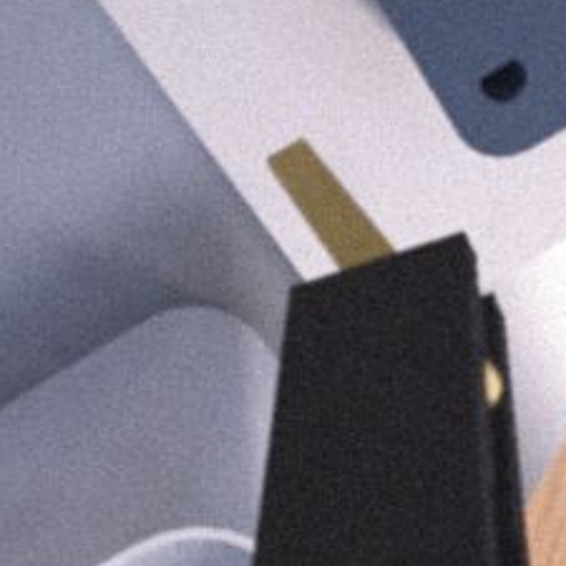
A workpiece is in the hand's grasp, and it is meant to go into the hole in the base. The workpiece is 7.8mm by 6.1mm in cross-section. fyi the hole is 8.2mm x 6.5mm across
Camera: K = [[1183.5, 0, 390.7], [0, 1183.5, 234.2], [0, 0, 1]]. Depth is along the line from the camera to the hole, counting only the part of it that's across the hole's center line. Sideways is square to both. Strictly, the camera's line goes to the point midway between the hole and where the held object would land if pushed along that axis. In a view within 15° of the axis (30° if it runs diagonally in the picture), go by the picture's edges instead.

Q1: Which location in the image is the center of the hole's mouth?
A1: (503, 80)
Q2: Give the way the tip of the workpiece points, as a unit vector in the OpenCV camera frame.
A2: [-0.34, -0.41, 0.84]
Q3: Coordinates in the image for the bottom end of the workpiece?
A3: (289, 157)
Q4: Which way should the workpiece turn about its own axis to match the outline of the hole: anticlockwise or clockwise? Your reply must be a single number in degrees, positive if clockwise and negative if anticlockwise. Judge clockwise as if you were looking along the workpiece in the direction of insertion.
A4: -6
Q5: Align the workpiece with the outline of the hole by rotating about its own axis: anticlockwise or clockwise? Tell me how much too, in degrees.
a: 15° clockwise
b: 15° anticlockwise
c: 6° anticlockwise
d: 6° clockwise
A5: c
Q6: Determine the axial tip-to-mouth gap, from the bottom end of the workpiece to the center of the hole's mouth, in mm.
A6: 12
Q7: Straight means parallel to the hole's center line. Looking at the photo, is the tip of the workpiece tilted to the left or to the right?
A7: To the left.
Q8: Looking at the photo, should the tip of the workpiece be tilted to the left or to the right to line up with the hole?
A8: To the right.
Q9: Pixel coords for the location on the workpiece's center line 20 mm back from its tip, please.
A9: (326, 205)
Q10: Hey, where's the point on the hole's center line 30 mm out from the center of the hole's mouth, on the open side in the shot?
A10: (549, 152)
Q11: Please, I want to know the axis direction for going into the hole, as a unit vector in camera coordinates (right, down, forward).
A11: [-0.15, -0.48, 0.87]
